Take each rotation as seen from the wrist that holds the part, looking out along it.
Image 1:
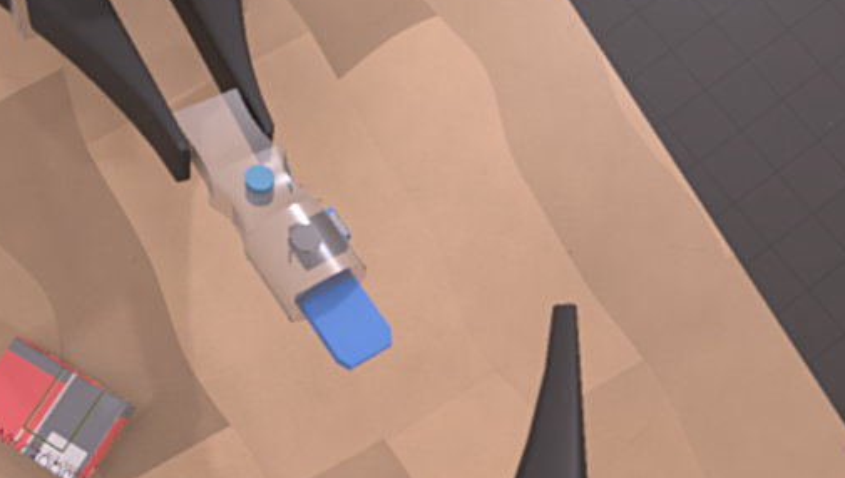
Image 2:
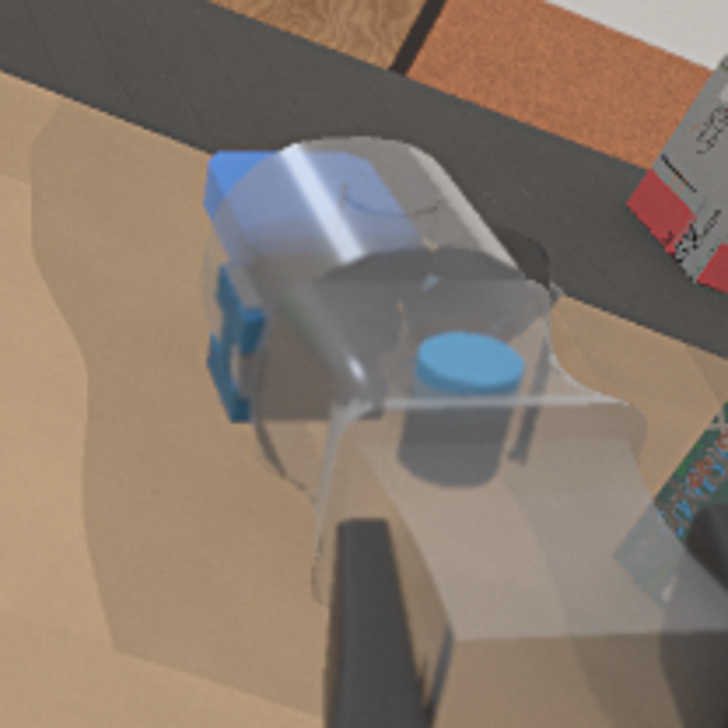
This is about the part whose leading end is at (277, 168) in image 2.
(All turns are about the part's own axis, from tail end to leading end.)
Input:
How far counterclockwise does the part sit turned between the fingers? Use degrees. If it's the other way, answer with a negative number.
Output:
-6.6
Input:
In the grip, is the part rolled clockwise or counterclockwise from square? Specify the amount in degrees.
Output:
clockwise, 6.6 deg
